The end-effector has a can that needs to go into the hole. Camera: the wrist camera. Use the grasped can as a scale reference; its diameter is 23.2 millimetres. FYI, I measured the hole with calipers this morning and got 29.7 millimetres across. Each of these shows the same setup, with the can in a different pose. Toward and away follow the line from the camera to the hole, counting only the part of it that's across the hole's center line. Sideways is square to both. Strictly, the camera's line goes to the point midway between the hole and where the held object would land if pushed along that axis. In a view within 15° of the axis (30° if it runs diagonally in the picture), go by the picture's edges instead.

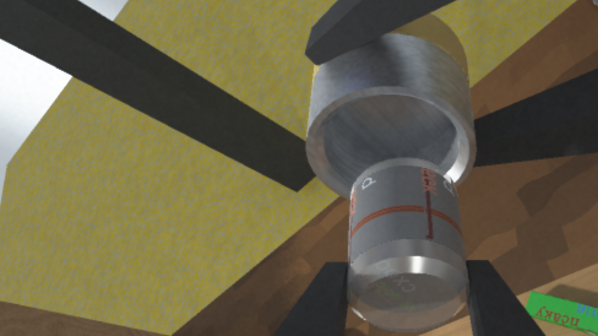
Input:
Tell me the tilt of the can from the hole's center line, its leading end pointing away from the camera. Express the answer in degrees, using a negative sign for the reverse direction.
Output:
7
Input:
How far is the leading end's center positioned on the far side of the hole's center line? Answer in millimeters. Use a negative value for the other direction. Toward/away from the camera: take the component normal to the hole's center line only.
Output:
5

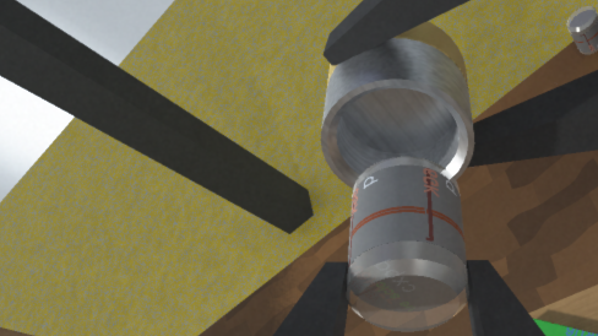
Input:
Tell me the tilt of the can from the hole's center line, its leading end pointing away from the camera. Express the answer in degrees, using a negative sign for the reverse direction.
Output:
0
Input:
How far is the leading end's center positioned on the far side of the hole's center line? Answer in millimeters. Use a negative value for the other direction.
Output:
-2

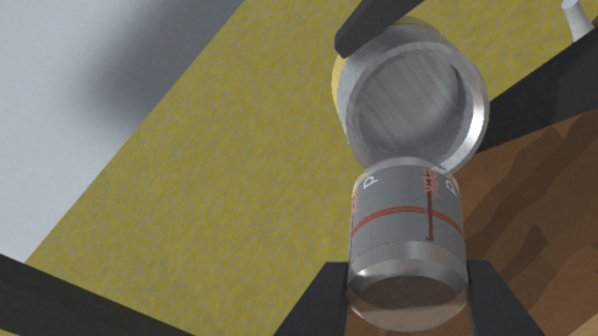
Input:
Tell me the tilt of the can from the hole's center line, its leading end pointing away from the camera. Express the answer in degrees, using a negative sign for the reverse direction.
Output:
-9
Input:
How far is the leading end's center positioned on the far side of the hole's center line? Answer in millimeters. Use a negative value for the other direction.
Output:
1

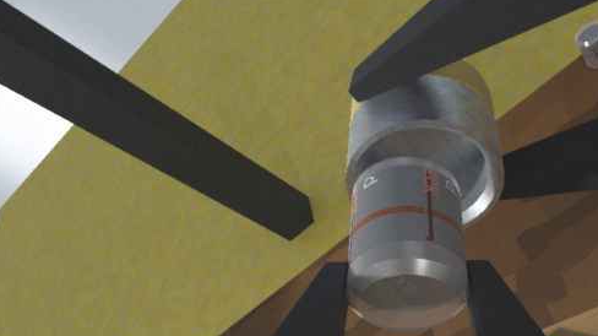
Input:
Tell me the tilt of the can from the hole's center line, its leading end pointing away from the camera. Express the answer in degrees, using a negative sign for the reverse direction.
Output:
0
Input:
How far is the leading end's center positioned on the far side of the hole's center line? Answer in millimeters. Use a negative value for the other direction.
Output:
-4

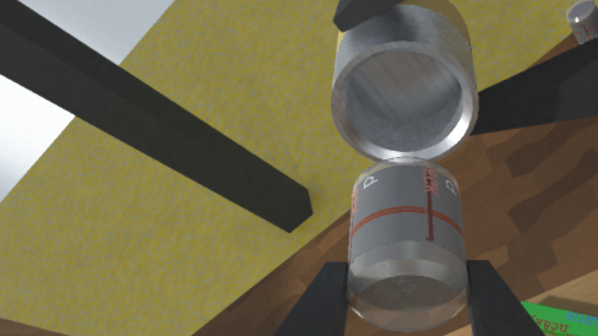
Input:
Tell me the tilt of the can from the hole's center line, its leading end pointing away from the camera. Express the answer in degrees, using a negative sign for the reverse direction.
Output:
0
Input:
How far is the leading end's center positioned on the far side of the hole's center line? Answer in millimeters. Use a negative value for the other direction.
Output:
0

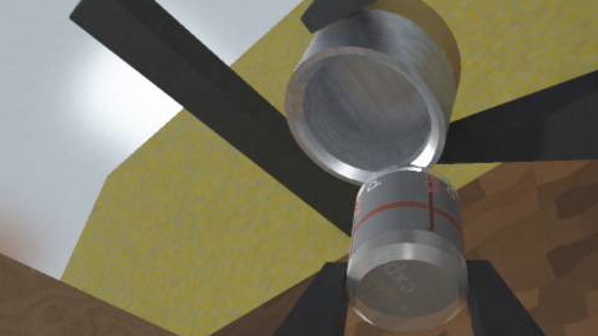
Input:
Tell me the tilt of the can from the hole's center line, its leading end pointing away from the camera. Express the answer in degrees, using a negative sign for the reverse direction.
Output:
11
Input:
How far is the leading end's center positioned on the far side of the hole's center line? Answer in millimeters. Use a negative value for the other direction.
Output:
7

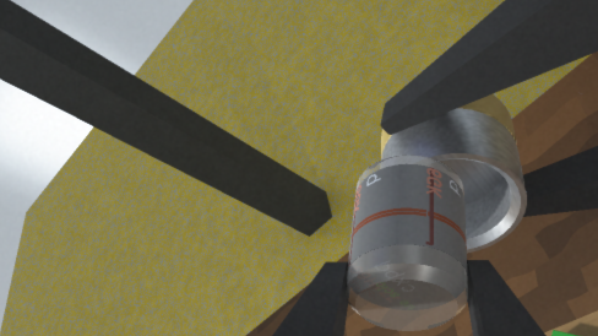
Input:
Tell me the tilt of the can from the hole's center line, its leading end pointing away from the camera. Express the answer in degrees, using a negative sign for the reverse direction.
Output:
-2
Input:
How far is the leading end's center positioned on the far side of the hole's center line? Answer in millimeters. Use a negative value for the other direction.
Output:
-17

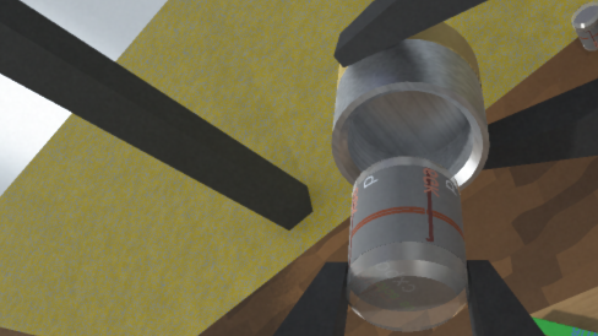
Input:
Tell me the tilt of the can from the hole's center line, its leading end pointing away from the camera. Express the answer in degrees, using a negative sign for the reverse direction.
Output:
0
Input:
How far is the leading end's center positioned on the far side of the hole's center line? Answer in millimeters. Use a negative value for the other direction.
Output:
-1
